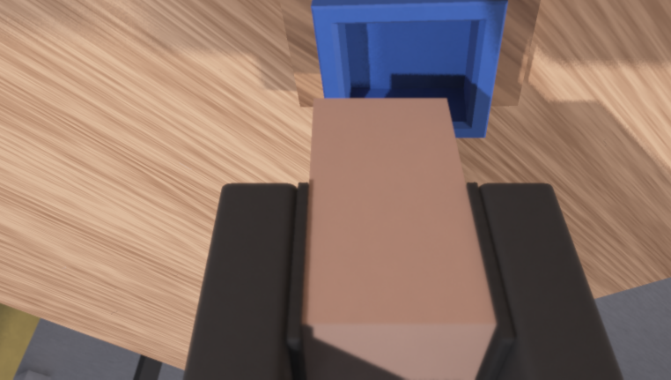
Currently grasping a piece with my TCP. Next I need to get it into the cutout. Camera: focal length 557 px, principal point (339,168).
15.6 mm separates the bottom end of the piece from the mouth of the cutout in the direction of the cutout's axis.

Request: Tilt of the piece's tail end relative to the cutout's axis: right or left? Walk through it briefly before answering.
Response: Tip at (376,147)
30 mm back along its center line: (387,295)
If it were straight, that would be at (368,304)
The difference has a component of 18.5 px right
At about 7.19 px/mm, that's 18.5 / 7.19 = 2.6 mm
Its tail end leans asin(2.6 / 30) = 5° that way, so its tip points left
Answer: Right
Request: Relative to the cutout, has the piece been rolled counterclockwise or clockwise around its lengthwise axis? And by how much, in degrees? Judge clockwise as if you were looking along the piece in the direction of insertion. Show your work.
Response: Across its tip, its midline runs from (315,147) to (438,147)
Matched to the cutout, that would run from (315,150) to (438,143)
So it's rolled about 5° clockwise
Answer: Clockwise, 5°
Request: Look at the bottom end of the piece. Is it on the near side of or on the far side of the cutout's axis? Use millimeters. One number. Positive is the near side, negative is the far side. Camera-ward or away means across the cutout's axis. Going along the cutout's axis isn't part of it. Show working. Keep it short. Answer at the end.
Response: Tip at (376,147), cutout at (406,80)
Gap along the axis ≈ 15.6 mm
Pushed straight in, it lands at (379,87)
Its miss has a component of 7.5 px to the far side
Scale that way ≈ 3.95 px/mm
Offset = 7.5 / 3.95 = 1.9 mm
Answer: -1.9
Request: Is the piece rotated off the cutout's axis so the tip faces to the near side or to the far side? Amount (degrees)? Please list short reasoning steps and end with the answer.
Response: Tip at (376,147)
30 mm back along its center line: (387,295)
If it were straight, that would be at (368,304)
The difference has a component of 8.6 px to the near side
At about 3.3 px/mm, that's 8.6 / 3.3 = 2.6 mm
Its tail end leans asin(2.6 / 30) = 5° that way, so its tip points to the far side
Answer: Far side, 5°
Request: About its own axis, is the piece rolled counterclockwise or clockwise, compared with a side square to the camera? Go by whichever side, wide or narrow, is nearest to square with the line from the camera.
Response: Clockwise
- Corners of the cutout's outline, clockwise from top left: (336,27), (479,24), (467,125), (347,125)
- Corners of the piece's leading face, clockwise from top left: (313,98), (446,98), (431,188), (317,188)
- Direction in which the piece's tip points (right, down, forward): [0.00, -0.71, 0.71]
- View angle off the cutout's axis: 41°
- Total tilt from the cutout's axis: 7°
